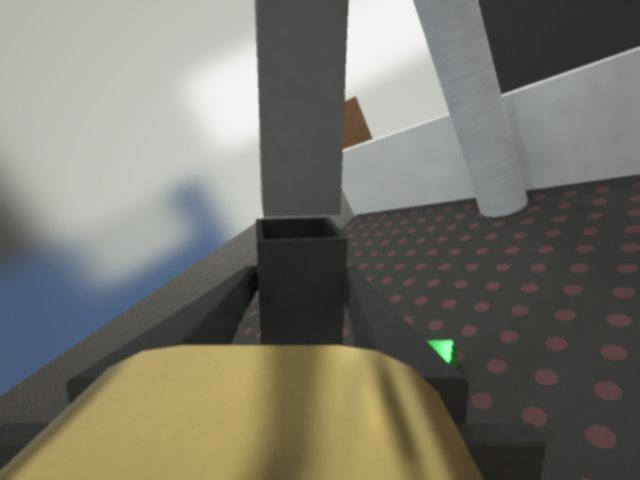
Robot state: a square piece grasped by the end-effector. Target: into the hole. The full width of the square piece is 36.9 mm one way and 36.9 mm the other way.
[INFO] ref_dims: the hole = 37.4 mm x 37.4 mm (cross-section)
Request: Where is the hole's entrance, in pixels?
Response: [297, 227]

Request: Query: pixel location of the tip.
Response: [297, 207]

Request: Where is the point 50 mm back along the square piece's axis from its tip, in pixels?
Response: [297, 104]

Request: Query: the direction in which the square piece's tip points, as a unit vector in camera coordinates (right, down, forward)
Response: [-0.02, 0.95, 0.31]

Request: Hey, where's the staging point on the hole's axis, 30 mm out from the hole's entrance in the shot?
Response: [297, 170]

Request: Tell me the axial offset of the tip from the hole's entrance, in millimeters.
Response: 11.2 mm

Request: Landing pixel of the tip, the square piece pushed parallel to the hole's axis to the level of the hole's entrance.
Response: [297, 227]

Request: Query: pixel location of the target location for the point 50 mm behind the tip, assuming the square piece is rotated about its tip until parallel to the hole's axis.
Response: [297, 104]

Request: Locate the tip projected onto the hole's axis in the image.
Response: [297, 207]
